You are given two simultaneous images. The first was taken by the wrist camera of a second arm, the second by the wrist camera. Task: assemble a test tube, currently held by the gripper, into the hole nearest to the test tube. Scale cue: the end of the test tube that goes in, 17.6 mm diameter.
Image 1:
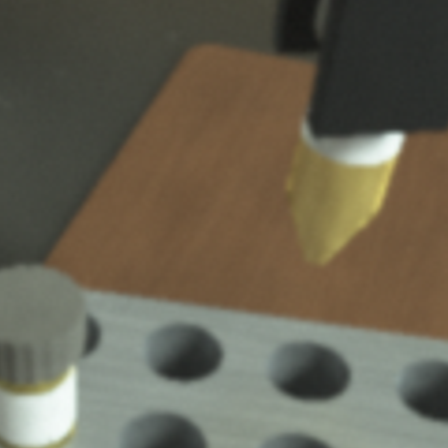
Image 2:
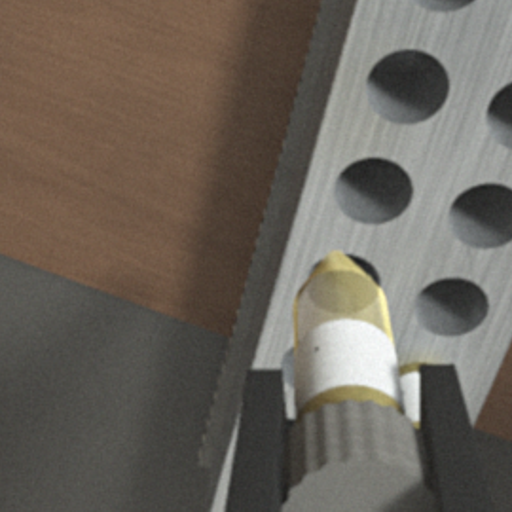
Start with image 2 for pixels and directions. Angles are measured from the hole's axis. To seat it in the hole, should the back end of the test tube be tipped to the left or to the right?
left

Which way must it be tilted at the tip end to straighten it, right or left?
right

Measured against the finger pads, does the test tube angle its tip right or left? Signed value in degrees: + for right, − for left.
-2

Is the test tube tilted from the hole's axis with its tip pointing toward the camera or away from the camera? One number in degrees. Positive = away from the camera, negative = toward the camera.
2

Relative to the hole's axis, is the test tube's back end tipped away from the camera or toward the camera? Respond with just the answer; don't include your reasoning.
Toward
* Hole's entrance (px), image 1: (308, 370)
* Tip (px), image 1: (315, 257)
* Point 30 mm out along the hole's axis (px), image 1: (333, 265)
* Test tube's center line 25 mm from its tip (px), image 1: (344, 157)
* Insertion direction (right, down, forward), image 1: [0.03, 0.66, 0.75]
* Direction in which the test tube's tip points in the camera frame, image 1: [-0.01, 0.64, 0.77]
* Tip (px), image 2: (334, 259)
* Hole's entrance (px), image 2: (373, 191)
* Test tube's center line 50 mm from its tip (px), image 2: (353, 454)
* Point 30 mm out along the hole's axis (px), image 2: (383, 274)
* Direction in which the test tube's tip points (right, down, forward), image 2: [0.00, -0.36, 0.93]
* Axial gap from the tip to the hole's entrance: 24 mm
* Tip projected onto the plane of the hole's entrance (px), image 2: (332, 194)
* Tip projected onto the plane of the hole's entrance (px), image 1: (296, 340)

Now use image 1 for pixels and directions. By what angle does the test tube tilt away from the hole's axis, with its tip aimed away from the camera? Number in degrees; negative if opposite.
1
